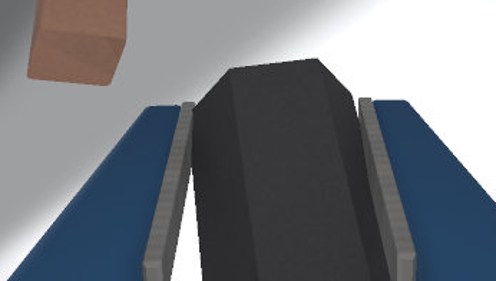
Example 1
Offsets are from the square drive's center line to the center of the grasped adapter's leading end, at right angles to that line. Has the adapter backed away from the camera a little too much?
Yes
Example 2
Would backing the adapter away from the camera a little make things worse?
Yes
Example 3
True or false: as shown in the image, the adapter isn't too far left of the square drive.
True
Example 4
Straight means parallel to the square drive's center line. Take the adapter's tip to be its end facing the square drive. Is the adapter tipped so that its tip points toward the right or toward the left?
Its tip points toward the left.
